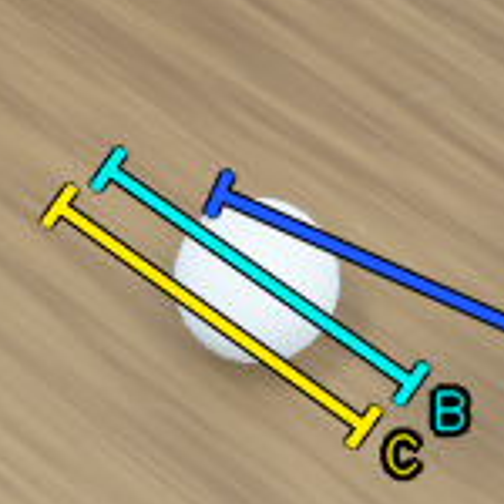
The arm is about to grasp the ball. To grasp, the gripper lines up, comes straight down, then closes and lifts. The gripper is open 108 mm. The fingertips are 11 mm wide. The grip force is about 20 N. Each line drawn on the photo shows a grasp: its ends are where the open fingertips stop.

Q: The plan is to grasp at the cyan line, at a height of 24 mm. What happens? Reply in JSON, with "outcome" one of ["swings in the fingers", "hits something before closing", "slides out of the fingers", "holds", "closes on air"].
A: {"outcome": "holds"}
